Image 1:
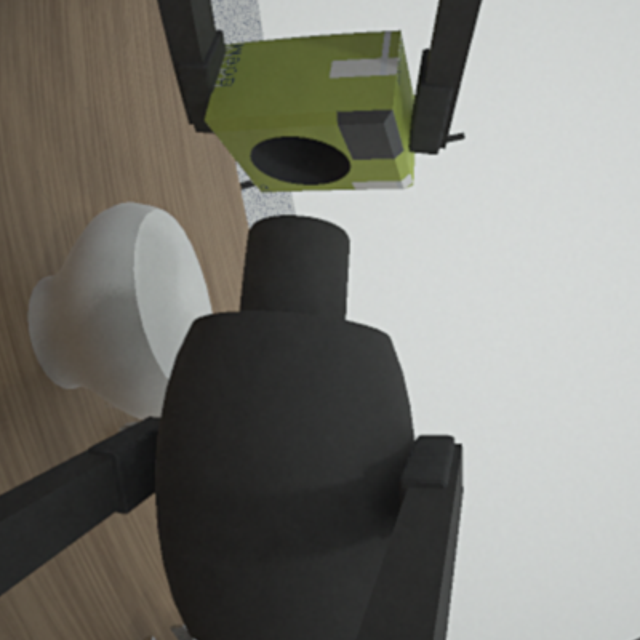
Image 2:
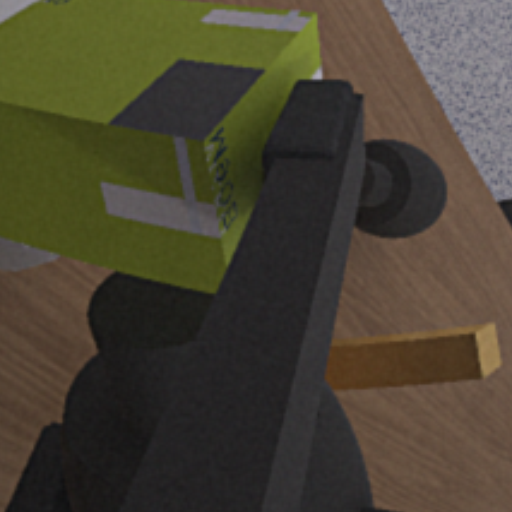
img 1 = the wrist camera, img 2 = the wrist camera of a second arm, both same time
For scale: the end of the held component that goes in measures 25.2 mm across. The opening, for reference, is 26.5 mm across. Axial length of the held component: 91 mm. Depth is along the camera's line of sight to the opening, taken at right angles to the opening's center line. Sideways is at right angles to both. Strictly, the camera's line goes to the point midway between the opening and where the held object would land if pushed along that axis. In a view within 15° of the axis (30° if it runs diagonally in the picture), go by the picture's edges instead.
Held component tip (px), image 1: (299, 234)
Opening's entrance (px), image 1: (300, 162)
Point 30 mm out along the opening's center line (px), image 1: (285, 274)
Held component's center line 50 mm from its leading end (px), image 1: (286, 447)
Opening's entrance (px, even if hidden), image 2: (124, 195)
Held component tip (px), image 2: (160, 300)
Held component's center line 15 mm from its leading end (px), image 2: (178, 363)
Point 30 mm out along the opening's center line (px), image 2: (159, 335)
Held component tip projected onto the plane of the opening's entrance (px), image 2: (136, 202)
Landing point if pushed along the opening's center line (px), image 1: (309, 160)
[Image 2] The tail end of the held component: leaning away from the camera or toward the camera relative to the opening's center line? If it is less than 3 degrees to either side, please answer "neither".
neither
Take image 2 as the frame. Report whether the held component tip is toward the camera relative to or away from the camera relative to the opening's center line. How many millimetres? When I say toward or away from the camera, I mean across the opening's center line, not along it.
Toward, 2 mm
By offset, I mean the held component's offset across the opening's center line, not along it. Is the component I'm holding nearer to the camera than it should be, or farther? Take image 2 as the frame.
It's nearer than it should be.
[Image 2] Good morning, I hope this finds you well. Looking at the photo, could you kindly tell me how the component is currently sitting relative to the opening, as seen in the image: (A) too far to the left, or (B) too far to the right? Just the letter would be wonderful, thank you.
B
